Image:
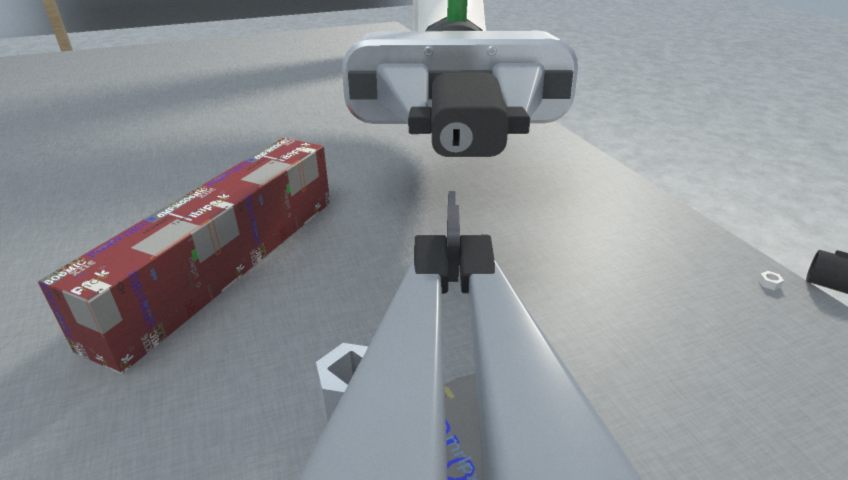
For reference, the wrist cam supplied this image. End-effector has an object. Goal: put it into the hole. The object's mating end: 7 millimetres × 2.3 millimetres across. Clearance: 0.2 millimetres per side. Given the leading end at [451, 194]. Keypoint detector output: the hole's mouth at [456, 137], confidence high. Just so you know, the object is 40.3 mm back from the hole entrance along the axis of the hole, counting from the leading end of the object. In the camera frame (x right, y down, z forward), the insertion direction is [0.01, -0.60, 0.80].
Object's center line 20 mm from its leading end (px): [452, 227]
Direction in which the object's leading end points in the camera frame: [0.03, -0.58, 0.81]
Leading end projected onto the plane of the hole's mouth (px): [448, 141]
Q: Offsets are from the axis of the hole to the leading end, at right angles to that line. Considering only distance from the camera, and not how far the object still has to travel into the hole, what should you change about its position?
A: Move it closer to the camera
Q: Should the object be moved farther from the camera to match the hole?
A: No
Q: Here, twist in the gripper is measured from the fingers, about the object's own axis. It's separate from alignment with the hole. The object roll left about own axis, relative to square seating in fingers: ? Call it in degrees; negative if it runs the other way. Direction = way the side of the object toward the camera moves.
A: 0.0
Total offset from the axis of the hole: 3 mm
